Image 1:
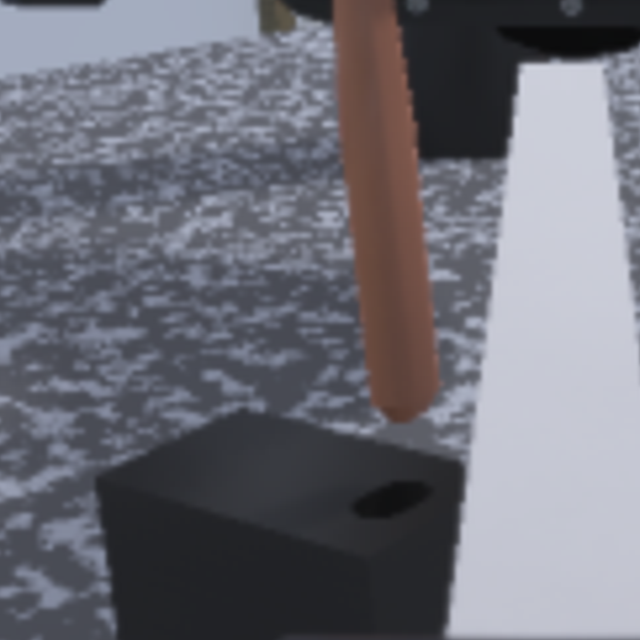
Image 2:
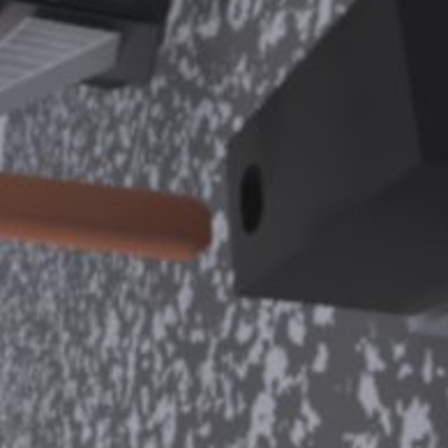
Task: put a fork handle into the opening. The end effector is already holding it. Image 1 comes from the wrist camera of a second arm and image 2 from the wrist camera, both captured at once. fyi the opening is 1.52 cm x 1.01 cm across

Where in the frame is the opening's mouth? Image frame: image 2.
x=251, y=198

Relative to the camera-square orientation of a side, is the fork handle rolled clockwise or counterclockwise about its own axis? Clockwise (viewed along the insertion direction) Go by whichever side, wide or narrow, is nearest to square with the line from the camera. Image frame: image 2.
counterclockwise

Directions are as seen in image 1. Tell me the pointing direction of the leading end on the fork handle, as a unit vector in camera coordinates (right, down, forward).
[0.08, 0.96, 0.28]

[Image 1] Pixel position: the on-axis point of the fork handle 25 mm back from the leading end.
x=392, y=272

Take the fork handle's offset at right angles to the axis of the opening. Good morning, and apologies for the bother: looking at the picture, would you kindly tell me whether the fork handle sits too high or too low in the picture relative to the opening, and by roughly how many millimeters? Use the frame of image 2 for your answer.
Too low, by 7 mm

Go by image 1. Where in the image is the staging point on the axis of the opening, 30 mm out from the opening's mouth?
x=376, y=327

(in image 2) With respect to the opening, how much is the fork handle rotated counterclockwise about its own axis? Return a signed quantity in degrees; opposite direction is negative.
3

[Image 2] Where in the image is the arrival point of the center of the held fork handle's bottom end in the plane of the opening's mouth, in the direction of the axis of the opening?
x=262, y=235

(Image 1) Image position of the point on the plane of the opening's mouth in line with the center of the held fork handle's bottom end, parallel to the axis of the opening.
x=413, y=473

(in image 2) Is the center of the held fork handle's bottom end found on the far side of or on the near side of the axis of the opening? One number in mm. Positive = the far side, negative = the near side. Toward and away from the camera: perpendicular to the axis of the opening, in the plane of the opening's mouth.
-7

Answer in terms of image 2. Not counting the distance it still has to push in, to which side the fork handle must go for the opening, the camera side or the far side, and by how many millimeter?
To the far side, 7 mm.

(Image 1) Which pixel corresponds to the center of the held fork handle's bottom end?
x=407, y=414

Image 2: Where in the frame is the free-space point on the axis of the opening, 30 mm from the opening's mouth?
x=103, y=183

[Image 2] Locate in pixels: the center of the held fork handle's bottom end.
x=206, y=229

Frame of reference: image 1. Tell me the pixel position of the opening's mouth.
x=392, y=499

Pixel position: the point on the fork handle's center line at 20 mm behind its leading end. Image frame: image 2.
x=105, y=217

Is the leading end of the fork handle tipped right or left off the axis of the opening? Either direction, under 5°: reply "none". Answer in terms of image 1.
none

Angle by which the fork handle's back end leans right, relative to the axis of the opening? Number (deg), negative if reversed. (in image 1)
-1
